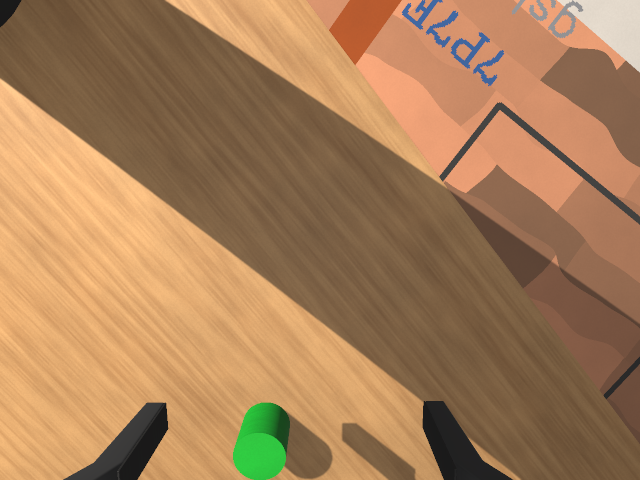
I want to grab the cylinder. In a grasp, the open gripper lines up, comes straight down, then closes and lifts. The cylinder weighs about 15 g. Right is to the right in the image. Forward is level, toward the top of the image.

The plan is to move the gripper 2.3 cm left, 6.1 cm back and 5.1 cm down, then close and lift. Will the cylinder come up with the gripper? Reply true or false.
false
